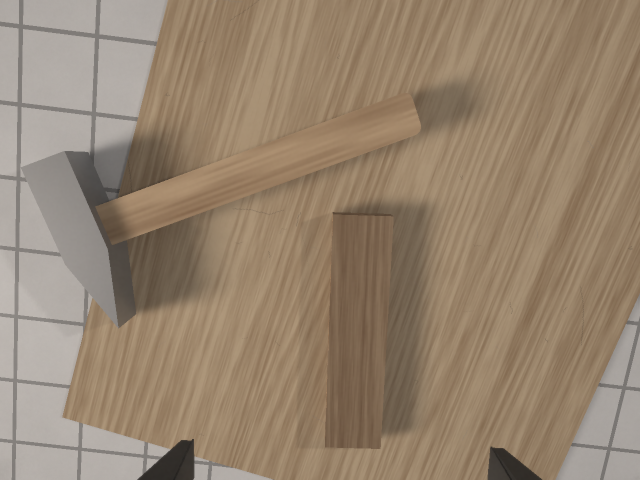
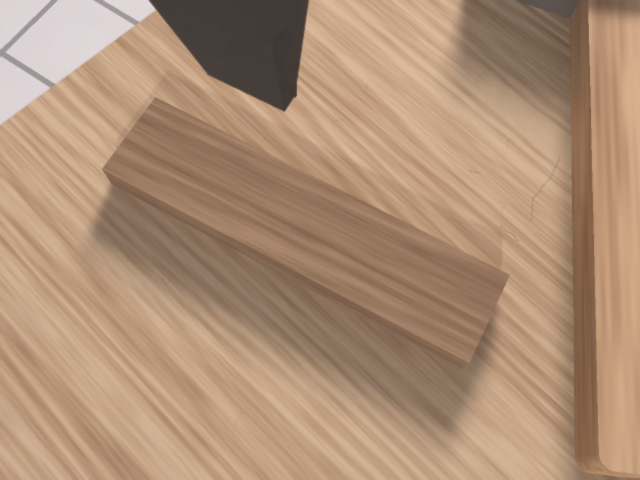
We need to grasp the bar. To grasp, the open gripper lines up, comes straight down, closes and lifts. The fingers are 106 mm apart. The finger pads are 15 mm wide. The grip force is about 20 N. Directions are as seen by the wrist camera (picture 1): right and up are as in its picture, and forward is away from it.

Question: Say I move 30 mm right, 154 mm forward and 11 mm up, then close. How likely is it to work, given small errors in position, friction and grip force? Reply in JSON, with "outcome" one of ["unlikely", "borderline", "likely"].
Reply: {"outcome": "borderline"}

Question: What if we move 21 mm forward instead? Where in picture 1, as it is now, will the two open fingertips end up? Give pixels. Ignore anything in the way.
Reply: (208, 432) and (469, 439)

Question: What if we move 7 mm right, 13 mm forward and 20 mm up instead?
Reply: (221, 391) and (494, 397)

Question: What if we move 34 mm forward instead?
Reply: (216, 421) and (461, 427)

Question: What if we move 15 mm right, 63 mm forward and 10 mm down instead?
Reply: (259, 418) and (473, 423)
